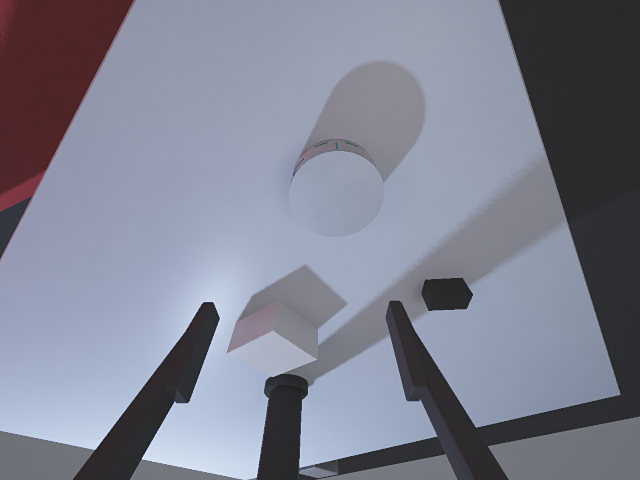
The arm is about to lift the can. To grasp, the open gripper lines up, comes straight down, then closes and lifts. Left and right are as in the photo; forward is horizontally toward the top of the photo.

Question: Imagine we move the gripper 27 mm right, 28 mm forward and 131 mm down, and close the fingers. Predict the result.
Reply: It's held firmly, and lifts cleanly.

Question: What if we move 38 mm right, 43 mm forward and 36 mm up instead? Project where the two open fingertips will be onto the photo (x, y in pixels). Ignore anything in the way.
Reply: (264, 318) and (542, 316)

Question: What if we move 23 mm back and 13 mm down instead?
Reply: (232, 315) and (376, 314)
